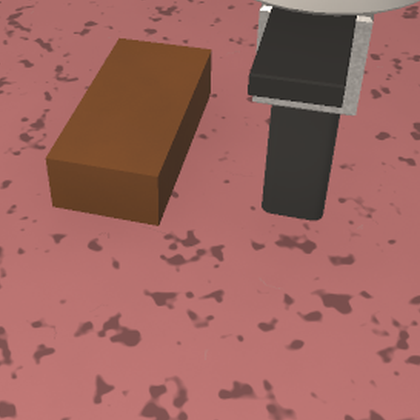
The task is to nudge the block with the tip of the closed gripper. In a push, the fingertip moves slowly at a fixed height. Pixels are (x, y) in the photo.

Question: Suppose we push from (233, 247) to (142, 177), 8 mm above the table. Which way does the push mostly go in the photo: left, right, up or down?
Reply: left

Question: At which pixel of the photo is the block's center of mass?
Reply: (137, 123)

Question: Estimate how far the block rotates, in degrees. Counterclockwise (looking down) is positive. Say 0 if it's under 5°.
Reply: -21
